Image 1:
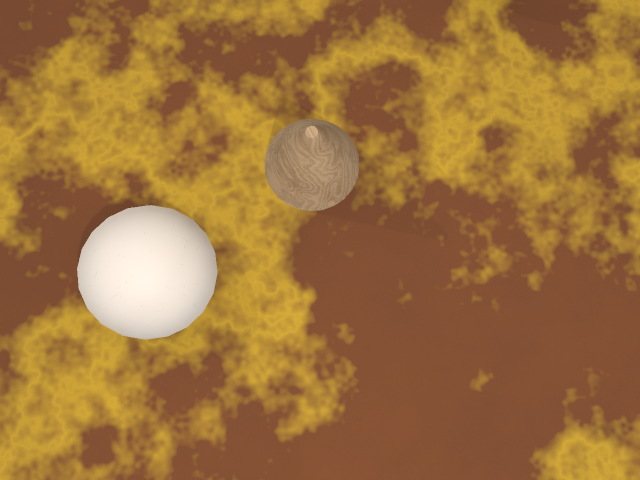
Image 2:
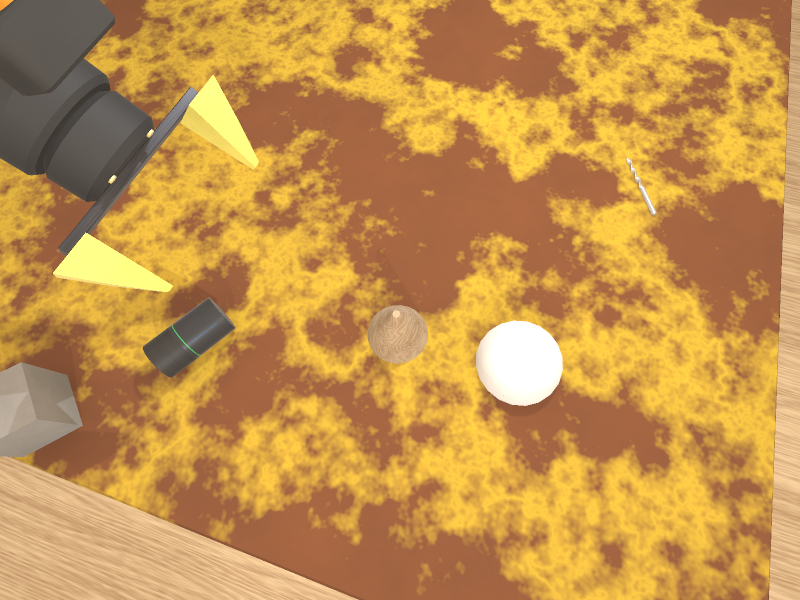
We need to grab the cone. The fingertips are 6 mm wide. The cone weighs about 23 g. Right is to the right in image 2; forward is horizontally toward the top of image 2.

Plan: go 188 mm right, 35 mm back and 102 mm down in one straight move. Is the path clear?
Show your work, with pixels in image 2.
Path of the gripper's tip: (215, 224) to (484, 323)
Height above the table: 108 mm to 5 mm
After 189 mm, the body of the gripper hits the cone at (392, 312).
Answer: No.
